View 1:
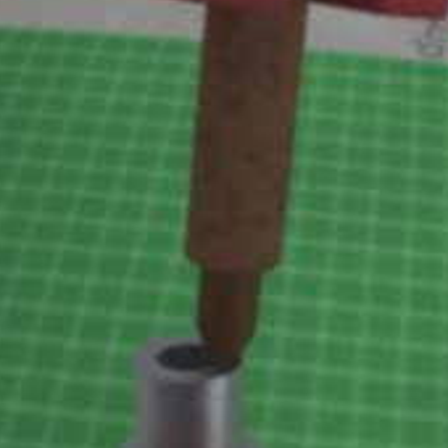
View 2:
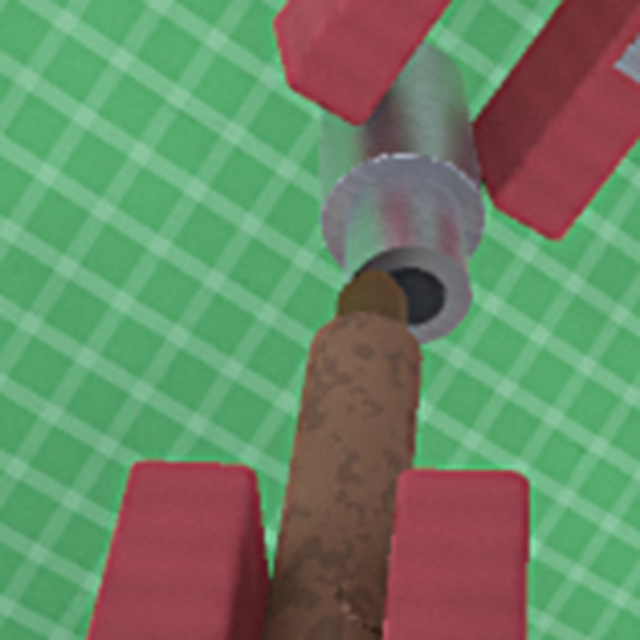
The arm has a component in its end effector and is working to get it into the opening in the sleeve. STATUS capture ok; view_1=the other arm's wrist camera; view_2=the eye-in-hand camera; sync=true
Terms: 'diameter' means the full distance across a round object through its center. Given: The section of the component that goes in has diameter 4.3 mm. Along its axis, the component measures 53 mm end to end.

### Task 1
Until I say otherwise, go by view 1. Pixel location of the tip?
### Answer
[223, 353]

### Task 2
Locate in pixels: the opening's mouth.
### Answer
[188, 357]

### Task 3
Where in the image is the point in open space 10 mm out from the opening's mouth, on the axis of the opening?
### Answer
[186, 222]

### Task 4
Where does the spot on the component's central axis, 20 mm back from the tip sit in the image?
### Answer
[250, 70]

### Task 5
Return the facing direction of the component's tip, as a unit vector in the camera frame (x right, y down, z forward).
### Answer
[-0.11, 0.94, 0.33]

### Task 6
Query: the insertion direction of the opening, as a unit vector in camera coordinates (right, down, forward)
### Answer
[-0.02, 0.92, 0.40]

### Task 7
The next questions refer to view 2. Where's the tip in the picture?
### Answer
[375, 284]

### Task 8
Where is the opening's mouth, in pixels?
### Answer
[409, 297]

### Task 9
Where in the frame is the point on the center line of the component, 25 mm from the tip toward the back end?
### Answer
[336, 583]

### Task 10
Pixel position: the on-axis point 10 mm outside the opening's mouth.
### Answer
[417, 402]

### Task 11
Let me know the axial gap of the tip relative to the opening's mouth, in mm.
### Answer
0.3 mm

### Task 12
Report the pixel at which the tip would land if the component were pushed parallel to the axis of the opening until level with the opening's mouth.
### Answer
[375, 281]

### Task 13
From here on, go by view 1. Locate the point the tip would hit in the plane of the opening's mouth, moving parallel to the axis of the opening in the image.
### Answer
[223, 357]

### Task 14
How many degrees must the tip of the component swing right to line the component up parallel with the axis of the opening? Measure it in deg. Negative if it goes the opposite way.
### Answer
5

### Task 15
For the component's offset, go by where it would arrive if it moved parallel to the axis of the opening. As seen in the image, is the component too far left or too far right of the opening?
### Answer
Too far right

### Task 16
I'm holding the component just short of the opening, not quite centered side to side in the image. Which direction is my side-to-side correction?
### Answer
Leftward.

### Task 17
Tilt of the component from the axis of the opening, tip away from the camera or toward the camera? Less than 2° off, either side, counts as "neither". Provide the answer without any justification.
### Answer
Toward

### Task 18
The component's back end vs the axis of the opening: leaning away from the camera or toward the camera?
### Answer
Away
